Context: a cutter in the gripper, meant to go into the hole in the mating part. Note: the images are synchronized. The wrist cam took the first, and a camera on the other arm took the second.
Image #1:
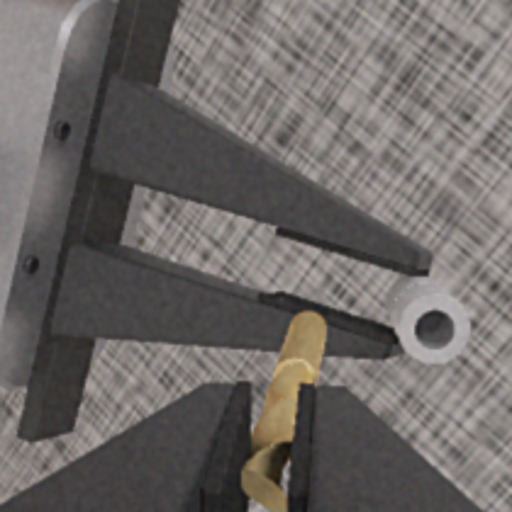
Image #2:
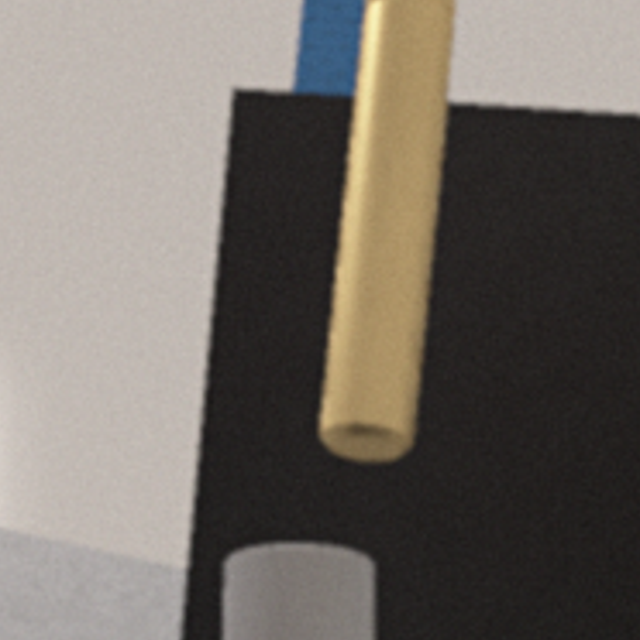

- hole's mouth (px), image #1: [434, 329]
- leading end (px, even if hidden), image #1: [308, 328]
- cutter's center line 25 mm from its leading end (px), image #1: [299, 363]
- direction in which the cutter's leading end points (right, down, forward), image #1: [0.09, -0.25, 0.97]
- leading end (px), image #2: [365, 448]
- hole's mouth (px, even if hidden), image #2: [299, 562]
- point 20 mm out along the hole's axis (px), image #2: [301, 362]
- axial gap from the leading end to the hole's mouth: 2.9 mm
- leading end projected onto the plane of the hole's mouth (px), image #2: [365, 484]
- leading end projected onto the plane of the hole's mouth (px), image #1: [309, 326]
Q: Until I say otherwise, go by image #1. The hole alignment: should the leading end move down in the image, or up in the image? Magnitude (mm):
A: 0.5 mm down
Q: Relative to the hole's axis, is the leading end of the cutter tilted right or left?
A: right
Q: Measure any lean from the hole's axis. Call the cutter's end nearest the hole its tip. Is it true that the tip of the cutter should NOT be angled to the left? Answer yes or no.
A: no
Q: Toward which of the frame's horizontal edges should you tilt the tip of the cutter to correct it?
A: Toward the bottom edge
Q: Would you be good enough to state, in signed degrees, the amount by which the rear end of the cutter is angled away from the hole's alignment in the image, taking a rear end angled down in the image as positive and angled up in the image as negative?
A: +5°
